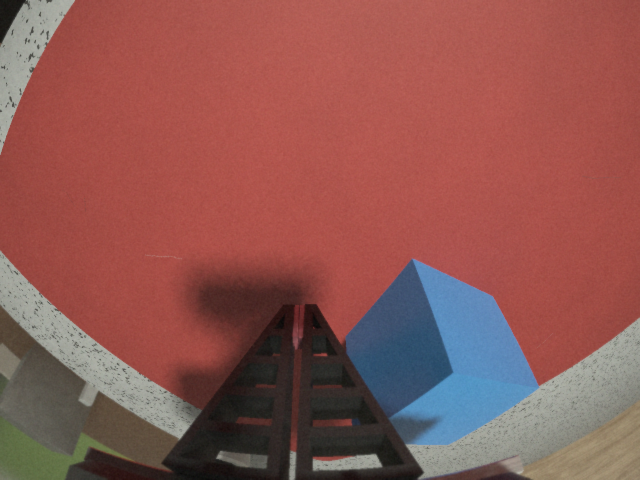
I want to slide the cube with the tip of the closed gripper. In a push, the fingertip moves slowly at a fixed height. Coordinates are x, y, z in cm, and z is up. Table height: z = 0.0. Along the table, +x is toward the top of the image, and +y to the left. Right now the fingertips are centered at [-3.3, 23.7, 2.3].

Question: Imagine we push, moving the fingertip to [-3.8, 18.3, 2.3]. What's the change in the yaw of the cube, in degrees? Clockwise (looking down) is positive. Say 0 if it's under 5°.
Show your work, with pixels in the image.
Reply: The push goes from [300, 310] to [428, 315].
In the image, it goes mostly right.
The center of mass is at [435, 363]. Projected to the push's height, it's at [431, 351].
The push's line passes above the center of mass.
Pushing right, above the center of mass, turns it clockwise.
Answer: 35

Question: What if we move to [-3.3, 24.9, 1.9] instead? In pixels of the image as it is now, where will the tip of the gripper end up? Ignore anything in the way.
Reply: [273, 303]

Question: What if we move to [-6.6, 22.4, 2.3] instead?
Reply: [331, 356]

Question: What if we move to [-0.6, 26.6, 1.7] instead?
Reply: [222, 247]
